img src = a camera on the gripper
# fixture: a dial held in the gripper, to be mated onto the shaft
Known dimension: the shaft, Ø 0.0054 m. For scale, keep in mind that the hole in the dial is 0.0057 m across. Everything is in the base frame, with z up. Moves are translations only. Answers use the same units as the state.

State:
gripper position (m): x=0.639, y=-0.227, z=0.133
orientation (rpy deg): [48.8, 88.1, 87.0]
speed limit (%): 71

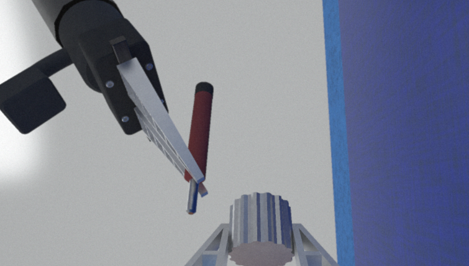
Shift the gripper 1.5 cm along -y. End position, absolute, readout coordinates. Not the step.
x=0.639, y=-0.242, z=0.133
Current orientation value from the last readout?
[48.8, 88.1, 87.0]
